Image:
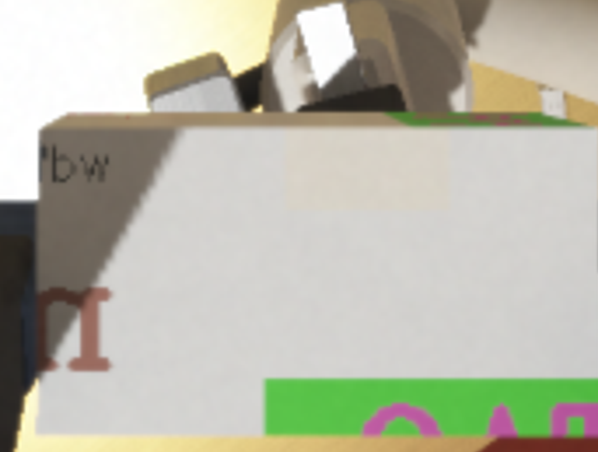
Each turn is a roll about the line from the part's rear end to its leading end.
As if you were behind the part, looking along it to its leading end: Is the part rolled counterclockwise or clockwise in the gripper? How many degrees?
0°
